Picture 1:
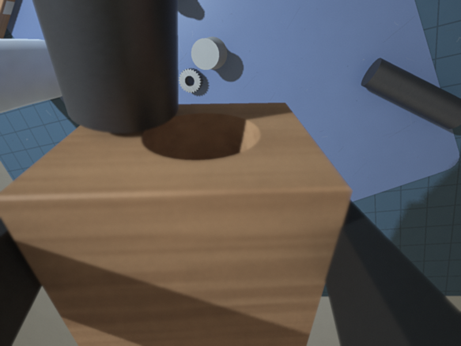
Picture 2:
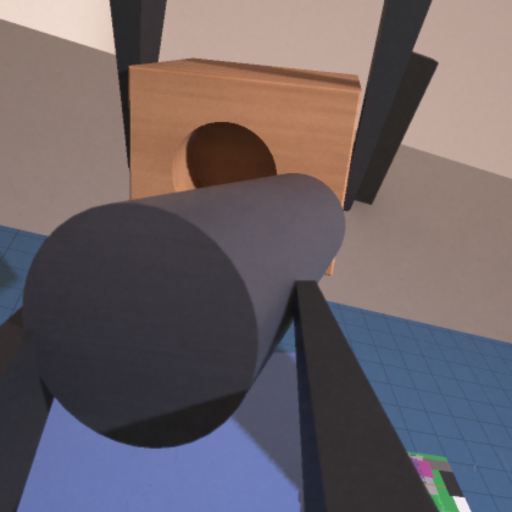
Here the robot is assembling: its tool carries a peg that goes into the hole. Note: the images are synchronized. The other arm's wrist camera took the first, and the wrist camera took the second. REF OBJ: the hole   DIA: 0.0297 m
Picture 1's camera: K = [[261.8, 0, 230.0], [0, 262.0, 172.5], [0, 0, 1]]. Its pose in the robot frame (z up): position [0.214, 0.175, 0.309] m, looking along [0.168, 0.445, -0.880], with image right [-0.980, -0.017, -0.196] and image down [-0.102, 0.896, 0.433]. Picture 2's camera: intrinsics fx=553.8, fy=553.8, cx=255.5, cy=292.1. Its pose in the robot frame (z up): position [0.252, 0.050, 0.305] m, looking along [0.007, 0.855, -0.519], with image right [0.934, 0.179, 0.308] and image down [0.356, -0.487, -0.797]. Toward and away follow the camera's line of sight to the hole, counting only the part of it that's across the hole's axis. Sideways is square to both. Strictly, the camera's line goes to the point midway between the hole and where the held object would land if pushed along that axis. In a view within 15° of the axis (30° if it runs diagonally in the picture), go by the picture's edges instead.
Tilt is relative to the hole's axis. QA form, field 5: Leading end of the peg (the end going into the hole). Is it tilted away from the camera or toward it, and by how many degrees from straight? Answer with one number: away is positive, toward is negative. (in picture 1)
11°
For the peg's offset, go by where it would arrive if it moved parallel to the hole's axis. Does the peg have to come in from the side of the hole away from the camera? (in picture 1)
Yes
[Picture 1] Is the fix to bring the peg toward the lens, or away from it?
Toward the lens, 14 mm.
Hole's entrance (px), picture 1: [201, 132]
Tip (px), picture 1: [125, 104]
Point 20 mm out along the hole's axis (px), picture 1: [196, 45]
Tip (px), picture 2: [293, 225]
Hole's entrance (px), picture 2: [224, 177]
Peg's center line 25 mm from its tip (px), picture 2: [273, 238]
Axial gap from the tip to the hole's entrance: 4 mm
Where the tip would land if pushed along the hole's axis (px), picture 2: [294, 221]
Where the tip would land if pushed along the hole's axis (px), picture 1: [129, 120]
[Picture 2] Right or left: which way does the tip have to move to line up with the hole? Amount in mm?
Left, 23 mm
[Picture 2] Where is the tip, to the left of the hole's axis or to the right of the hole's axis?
Right
